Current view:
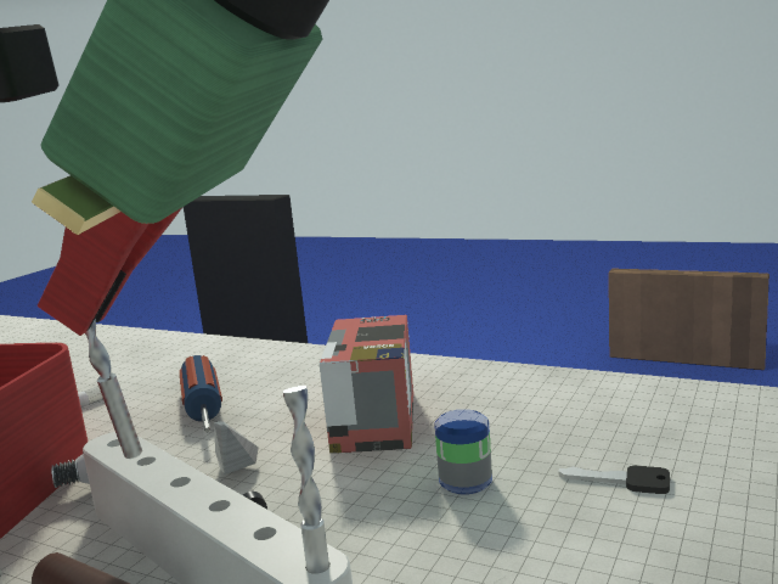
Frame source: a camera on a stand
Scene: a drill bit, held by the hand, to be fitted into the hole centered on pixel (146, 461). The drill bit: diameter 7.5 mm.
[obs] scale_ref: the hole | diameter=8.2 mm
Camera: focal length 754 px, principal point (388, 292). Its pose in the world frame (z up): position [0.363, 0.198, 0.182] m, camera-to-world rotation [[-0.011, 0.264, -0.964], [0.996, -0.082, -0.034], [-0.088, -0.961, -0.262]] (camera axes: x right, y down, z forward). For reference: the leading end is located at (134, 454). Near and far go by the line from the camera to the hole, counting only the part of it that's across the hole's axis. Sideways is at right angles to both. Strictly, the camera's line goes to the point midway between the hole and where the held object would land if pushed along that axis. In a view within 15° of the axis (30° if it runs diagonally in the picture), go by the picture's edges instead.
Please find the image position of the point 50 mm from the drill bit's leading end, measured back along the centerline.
(95, 347)
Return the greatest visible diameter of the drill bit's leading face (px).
15 px
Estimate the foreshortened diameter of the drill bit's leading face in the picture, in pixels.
6 px
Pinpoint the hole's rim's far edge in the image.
(145, 457)
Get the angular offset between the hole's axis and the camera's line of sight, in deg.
65 deg
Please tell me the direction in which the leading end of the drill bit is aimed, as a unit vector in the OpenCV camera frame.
[0.19, 0.92, 0.34]
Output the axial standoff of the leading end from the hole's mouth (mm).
9.5 mm
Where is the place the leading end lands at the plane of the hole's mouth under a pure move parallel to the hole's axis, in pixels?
(138, 475)
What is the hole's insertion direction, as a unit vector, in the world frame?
[0.00, 0.00, -1.00]
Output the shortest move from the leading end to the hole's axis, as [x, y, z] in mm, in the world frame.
[-12.6, -0.6, 0.0]
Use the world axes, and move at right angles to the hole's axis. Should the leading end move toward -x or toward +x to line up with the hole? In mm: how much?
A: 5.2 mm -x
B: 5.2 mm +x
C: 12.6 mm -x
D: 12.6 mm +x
C
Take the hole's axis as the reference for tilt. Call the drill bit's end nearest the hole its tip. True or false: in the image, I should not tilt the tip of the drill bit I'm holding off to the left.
False
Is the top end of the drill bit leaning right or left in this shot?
Left.
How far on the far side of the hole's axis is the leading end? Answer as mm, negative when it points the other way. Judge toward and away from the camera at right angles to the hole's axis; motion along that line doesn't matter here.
-11.8
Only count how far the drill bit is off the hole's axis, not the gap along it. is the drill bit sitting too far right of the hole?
no
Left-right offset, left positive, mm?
4.4 mm
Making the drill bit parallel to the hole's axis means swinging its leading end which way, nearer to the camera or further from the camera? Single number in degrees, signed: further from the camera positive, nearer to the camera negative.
-2
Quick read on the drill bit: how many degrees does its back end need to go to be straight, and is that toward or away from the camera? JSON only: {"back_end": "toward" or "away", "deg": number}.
{"back_end": "away", "deg": 2}
